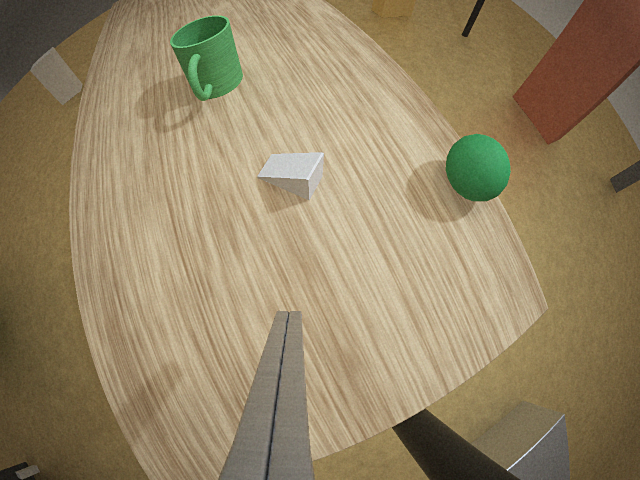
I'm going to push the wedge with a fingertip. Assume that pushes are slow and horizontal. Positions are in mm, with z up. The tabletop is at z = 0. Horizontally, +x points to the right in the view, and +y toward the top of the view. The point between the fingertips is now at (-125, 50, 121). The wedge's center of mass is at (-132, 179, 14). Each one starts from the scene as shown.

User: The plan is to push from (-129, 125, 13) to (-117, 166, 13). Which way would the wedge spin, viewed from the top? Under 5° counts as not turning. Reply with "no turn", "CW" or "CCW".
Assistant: CCW

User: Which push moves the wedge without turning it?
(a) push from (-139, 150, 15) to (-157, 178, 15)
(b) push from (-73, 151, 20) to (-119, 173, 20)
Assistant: (b)

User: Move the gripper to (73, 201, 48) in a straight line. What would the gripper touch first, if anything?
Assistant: The ball

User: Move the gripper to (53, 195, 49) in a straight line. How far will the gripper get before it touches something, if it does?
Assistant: About 204 mm

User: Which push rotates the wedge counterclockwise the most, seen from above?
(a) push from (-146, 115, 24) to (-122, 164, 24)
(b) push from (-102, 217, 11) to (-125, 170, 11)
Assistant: (a)
